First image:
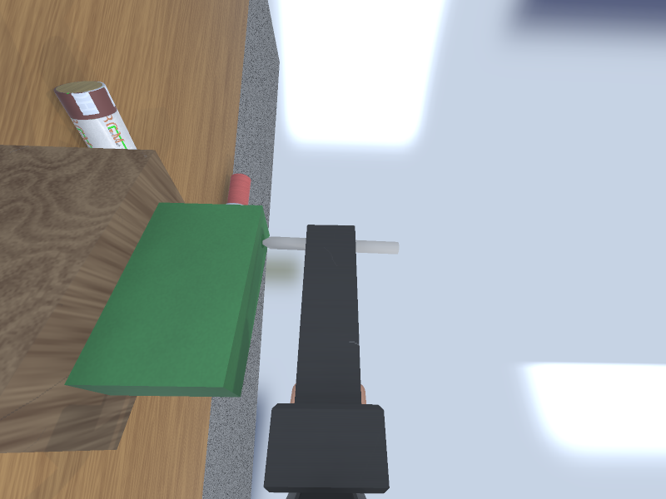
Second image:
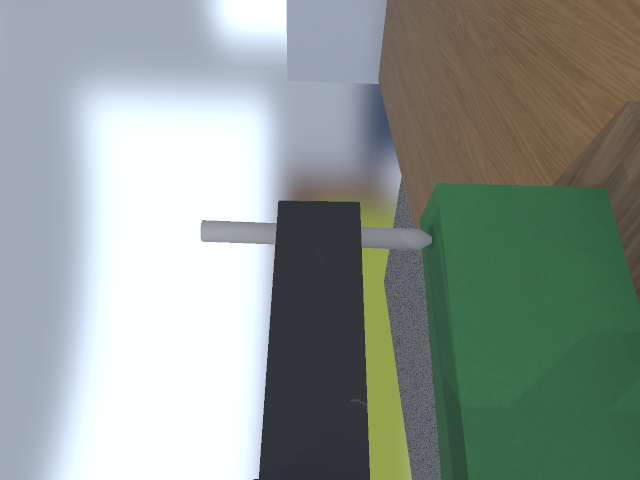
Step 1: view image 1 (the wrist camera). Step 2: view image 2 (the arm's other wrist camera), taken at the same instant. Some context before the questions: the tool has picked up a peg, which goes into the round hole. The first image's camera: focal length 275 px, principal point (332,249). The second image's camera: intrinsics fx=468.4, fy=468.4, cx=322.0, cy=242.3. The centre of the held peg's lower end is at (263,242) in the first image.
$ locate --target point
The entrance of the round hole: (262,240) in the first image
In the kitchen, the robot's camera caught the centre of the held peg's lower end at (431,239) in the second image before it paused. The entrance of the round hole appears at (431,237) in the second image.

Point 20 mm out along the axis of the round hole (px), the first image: (317,242)
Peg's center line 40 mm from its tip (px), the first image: (371,246)
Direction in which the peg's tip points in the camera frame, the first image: [-1.00, -0.04, -0.05]
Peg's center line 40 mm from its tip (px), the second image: (247,232)
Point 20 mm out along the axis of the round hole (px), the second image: (340,235)
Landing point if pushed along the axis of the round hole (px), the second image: (431,239)
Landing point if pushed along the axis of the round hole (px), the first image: (262,242)

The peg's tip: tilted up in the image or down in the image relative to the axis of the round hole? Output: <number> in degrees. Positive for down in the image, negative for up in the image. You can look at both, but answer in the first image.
-1

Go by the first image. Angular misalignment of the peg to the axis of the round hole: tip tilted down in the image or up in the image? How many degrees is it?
Up, 1°

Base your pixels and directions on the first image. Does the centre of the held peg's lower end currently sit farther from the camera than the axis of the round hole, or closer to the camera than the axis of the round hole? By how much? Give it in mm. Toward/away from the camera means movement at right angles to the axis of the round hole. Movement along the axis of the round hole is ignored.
Closer, 0.3 mm

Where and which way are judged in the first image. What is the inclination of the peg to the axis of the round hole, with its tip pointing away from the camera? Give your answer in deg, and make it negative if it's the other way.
-1
